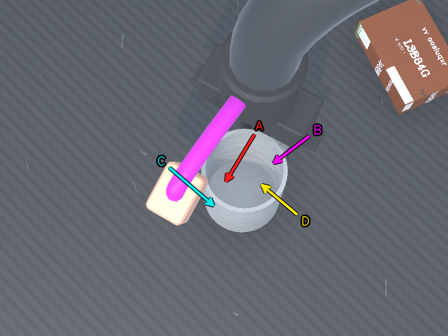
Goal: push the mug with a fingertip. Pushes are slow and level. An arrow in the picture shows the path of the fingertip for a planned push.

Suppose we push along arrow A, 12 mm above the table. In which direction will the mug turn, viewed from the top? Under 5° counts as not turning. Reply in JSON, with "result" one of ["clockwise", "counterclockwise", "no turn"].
{"result": "counterclockwise"}
